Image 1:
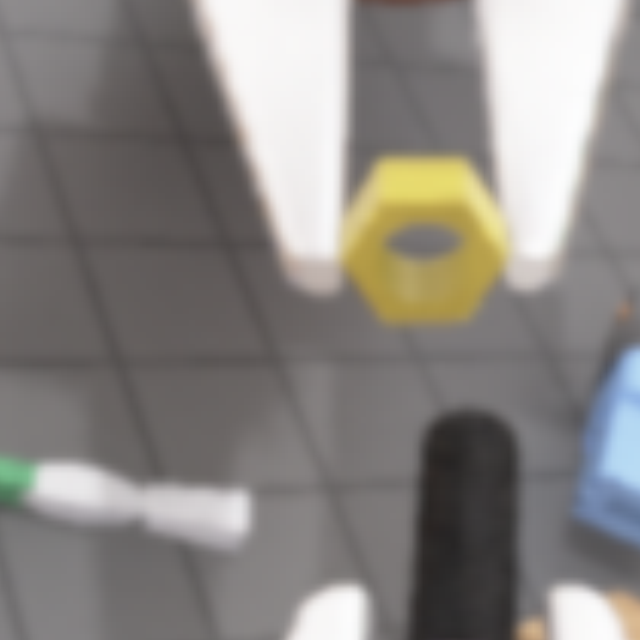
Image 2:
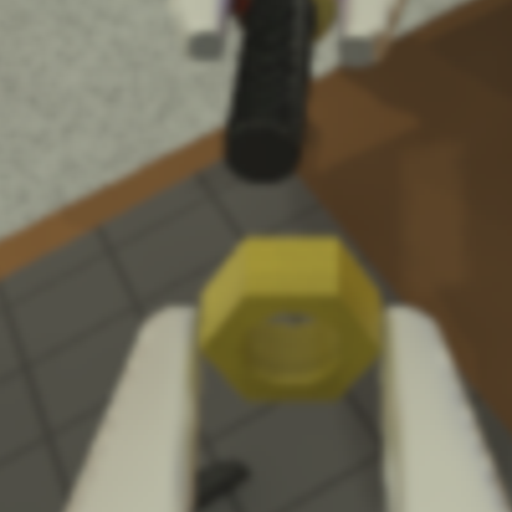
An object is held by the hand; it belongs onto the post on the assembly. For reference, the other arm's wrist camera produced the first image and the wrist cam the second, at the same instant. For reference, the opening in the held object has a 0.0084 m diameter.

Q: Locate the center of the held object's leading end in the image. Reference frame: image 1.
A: (424,263)

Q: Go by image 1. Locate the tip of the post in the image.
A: (470,442)

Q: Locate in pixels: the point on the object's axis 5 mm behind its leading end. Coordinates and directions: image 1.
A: (423,233)

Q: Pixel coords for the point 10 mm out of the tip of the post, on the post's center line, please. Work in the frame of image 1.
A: (473,363)

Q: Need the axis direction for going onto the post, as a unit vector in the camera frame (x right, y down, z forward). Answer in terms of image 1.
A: [-0.03, 0.66, -0.75]

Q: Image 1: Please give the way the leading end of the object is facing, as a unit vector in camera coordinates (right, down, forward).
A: [0.04, 0.62, -0.78]

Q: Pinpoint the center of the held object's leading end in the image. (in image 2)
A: (291,289)

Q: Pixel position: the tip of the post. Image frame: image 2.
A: (261,155)

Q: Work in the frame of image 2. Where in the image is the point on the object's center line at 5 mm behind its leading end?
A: (291,334)

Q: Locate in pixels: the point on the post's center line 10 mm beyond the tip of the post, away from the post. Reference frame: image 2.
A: (251,221)

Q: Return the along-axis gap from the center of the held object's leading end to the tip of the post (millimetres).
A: 21.2 mm

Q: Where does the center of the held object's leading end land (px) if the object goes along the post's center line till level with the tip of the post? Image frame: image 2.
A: (308,140)

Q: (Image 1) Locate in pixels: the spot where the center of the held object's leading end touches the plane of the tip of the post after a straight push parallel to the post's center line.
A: (412,421)

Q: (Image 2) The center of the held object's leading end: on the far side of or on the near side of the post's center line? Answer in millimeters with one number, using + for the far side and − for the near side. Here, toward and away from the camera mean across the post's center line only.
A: -2.6

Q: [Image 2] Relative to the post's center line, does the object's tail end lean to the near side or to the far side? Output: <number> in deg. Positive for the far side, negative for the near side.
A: 3

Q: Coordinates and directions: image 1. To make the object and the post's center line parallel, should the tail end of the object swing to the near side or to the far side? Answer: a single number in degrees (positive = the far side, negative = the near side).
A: -3
